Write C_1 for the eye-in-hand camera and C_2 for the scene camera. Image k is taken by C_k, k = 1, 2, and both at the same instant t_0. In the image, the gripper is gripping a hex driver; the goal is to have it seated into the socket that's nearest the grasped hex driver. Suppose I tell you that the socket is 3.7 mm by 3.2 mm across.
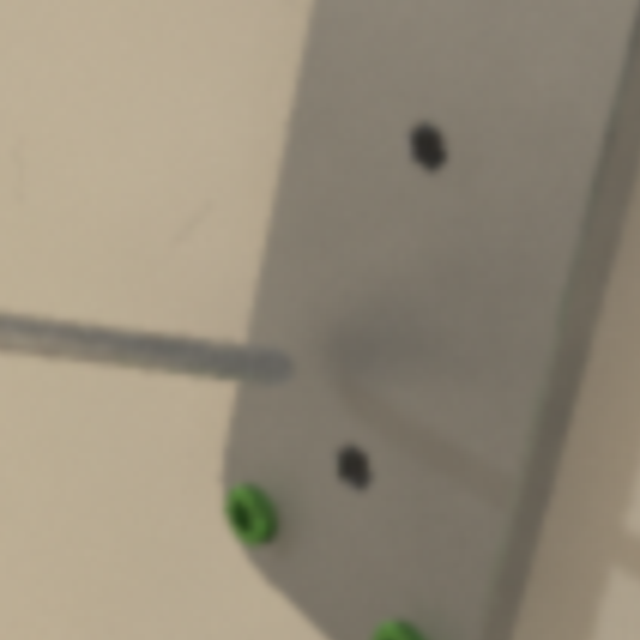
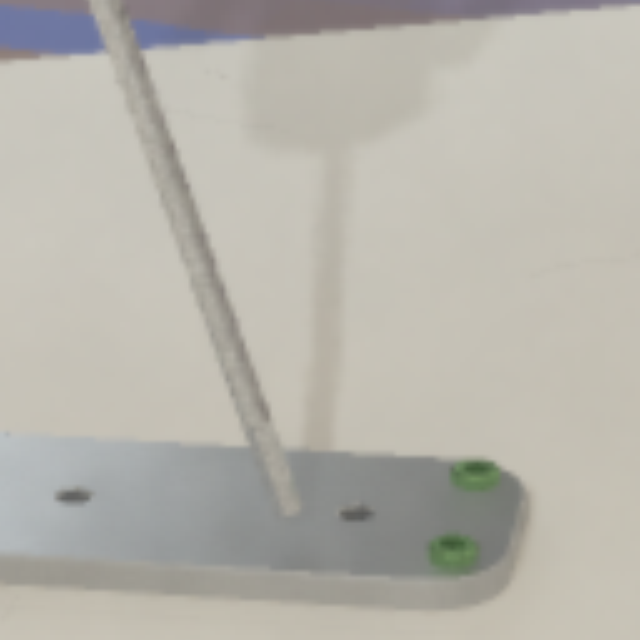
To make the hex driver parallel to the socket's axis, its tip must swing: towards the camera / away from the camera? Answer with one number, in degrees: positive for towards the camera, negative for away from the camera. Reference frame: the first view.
15
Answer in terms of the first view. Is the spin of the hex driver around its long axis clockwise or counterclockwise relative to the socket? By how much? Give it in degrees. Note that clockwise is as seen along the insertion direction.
Unclear from this view: probably between 40 degrees clockwise and 16 degrees counterclockwise. A closer look or another angle would help.
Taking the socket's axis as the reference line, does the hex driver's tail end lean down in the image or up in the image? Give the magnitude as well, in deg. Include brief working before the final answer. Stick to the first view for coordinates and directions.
Tip at (280, 367)
20 mm back along its center line: (96, 344)
If it were straight, that would be at (63, 407)
The difference has a component of 54.2 px up in the image
At about 13.26 px/mm, that's 54.2 / 13.26 = 4.1 mm
Its tail end leans asin(4.1 / 20) = 12° that way, so its tip points down in the image
Answer: 12 degrees up
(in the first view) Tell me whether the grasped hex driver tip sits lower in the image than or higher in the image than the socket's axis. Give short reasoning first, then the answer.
Tip at (280, 367), socket at (353, 467)
Gap along the axis ≈ 2.7 mm
Pushed straight in, it lands at (309, 362)
Its miss has a component of 112.2 px up in the image
Scale that way ≈ 13.03 px/mm
Offset = 112.2 / 13.03 = 8.6 mm
Answer: Higher
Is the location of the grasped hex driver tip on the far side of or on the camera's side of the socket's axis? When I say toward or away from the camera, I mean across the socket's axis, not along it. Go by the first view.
Far side
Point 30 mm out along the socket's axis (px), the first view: (19, 533)
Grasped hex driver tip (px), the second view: (289, 513)
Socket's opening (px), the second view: (355, 512)
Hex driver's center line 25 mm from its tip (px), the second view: (206, 280)
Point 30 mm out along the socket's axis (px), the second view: (355, 232)
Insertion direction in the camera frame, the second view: [0.01, 0.87, 0.50]
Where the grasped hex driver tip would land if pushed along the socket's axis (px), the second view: (289, 537)
